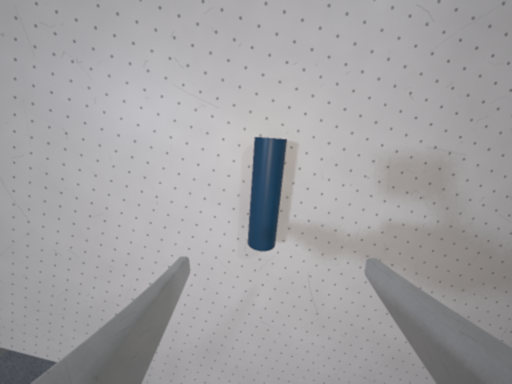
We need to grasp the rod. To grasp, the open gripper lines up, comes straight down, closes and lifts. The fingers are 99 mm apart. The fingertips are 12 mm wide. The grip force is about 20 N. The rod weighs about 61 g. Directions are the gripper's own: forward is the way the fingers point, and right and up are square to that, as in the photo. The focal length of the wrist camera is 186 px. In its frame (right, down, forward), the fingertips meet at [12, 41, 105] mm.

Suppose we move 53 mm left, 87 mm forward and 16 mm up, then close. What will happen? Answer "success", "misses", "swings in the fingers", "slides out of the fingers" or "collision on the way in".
collision on the way in

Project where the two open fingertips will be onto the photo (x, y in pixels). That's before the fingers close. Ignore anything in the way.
[166, 194] and [265, 194]

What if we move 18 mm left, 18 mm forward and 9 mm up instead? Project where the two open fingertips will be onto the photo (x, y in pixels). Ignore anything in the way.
[171, 234] and [323, 235]

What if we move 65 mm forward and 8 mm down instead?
[216, 226] and [324, 227]

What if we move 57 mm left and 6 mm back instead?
[82, 270] and [264, 272]

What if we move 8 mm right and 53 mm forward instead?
[221, 223] and [340, 223]
